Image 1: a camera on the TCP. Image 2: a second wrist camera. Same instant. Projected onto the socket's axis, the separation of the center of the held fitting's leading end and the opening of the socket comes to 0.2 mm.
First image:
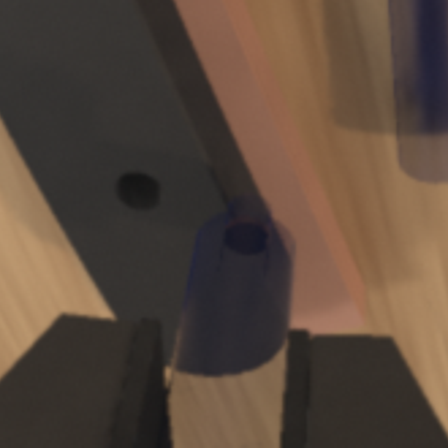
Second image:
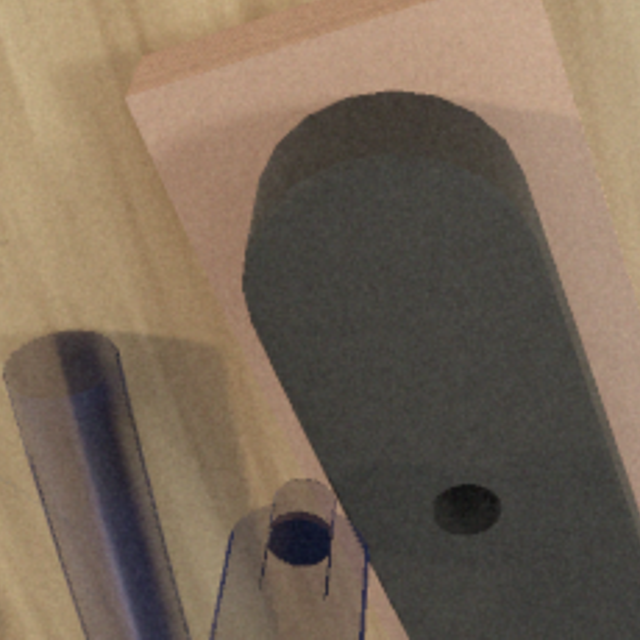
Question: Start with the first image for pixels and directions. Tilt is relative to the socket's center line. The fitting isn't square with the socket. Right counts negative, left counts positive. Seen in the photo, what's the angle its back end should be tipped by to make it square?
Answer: 2°
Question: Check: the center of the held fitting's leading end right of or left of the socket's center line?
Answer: right
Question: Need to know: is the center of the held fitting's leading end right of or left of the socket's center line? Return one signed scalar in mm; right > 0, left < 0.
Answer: 10.1
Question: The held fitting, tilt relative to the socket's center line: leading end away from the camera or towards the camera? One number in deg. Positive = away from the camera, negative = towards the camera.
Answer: -1
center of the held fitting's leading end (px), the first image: [250, 209]
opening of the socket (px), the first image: [139, 191]
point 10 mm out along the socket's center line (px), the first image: [114, 261]
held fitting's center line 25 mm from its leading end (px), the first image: [223, 427]
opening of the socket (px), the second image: [466, 510]
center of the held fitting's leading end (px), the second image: [305, 500]
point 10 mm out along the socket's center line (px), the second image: [474, 621]
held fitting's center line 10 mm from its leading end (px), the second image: [291, 609]
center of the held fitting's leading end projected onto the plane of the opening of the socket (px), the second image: [305, 498]
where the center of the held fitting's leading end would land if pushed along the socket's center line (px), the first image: [250, 207]
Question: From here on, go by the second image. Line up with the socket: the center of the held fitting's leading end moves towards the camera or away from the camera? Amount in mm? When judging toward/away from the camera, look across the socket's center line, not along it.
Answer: away, 1.0 mm
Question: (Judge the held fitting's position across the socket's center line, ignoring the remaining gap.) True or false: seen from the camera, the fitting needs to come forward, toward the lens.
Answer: False
